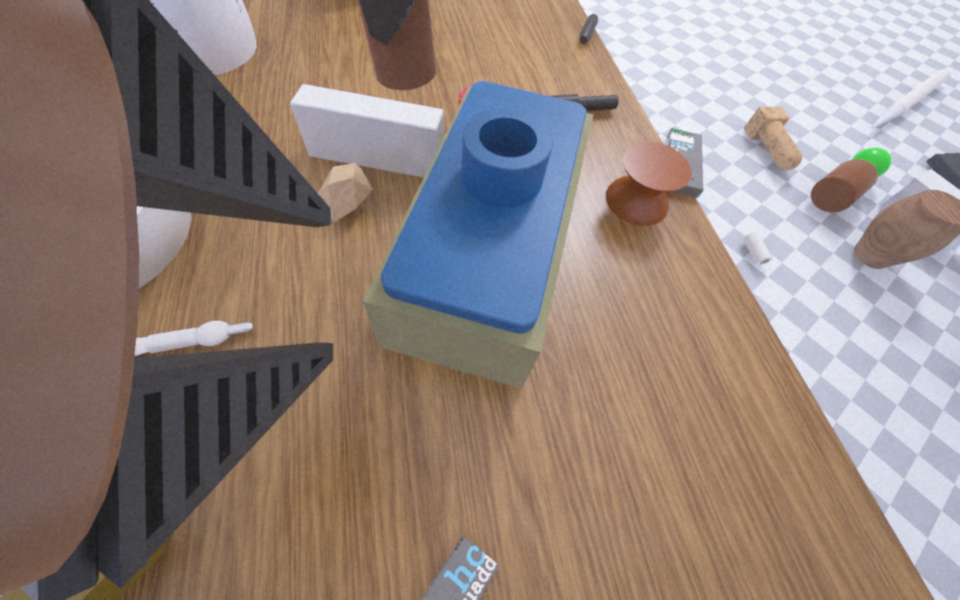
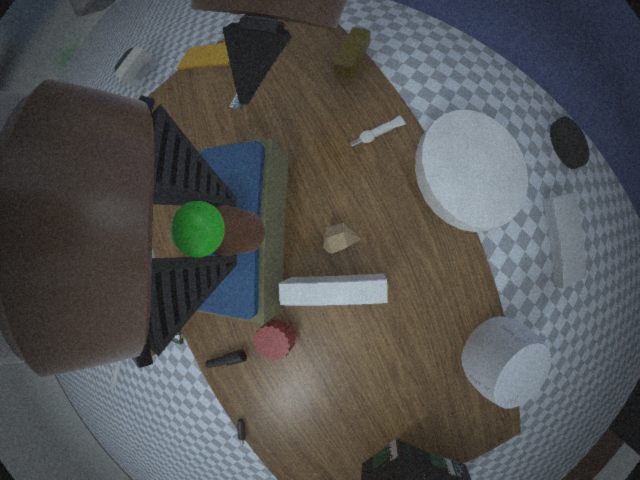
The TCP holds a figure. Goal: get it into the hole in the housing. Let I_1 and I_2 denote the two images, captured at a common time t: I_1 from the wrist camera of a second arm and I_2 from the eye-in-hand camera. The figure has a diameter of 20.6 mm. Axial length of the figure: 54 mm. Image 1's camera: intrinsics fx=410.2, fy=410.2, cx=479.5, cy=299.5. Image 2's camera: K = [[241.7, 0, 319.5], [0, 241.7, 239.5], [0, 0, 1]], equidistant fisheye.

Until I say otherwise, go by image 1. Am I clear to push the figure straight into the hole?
No. Swing the figure's back end 5.7 degrees right and 3.3 degrees toward the camera, pivoting on its leading end. Move the figure 36 mm right and 12 mm toward the camera. Then slide it straight in.
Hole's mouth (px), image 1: (508, 136)
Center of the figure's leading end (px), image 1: (406, 74)
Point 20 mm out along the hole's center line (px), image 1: (516, 84)
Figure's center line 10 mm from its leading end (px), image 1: (401, 42)
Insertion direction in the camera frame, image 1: [-0.07, 0.49, 0.87]
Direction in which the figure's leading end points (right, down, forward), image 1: [0.03, 0.54, 0.84]
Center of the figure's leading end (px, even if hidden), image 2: (246, 232)
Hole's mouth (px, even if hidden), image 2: (203, 228)
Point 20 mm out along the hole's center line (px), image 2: (181, 226)
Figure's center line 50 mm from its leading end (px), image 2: (188, 228)
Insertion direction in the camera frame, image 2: [0.18, 0.02, 0.98]
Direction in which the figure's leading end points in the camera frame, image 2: [0.07, -0.01, 1.00]
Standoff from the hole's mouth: 13 mm
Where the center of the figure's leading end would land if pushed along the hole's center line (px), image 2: (257, 233)
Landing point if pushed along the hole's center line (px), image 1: (409, 109)
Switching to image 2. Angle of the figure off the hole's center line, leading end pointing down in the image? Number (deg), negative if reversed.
-1.1
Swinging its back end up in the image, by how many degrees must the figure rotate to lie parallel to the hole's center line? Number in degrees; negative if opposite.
+1.1
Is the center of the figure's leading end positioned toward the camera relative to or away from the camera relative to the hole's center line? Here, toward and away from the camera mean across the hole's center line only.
Toward
